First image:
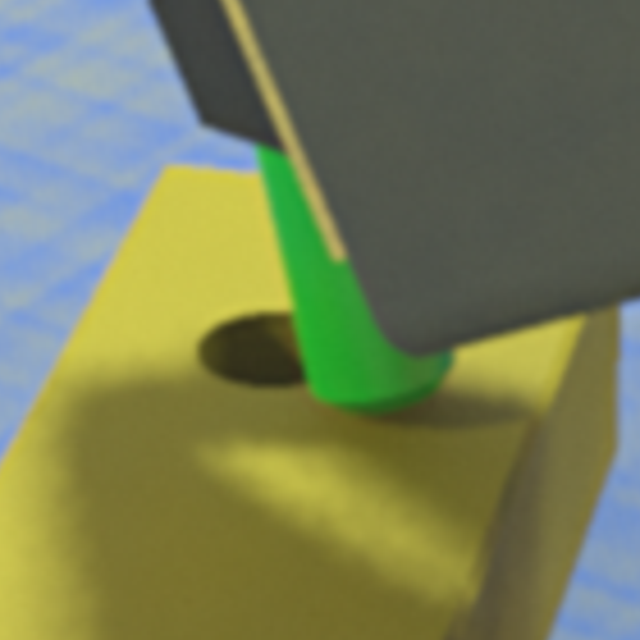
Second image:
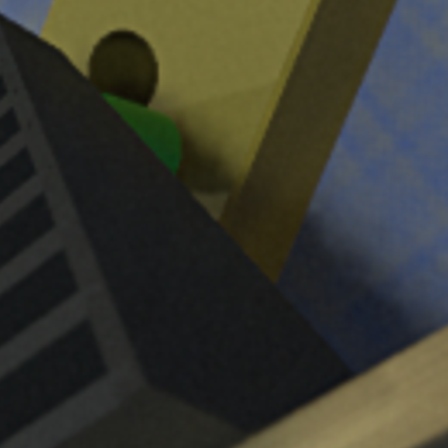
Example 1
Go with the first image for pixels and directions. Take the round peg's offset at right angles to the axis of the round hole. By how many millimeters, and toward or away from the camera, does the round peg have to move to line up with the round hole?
8.3 mm away from the camera.
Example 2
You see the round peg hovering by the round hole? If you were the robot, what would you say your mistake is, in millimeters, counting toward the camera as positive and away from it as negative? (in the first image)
+8.3 mm
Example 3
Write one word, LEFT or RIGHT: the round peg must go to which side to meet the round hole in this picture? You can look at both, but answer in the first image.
LEFT
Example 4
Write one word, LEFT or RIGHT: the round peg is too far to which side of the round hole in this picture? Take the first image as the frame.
RIGHT
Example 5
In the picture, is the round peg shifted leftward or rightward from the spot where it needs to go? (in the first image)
It's shifted rightward.
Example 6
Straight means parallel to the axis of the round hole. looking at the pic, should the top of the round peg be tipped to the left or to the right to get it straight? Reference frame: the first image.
right
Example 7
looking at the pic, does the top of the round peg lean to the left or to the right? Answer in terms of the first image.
left
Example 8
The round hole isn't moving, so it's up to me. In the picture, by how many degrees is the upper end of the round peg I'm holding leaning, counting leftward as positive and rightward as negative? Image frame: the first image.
12°
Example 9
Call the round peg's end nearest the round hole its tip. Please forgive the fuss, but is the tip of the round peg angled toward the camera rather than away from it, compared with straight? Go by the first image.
Yes
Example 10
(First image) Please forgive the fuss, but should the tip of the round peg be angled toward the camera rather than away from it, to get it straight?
No
